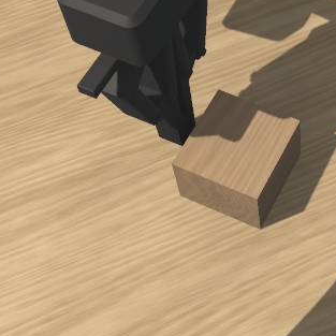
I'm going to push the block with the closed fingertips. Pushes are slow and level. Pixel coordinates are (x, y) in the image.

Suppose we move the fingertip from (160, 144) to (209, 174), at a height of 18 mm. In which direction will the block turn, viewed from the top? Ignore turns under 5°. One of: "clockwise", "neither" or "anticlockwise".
anticlockwise
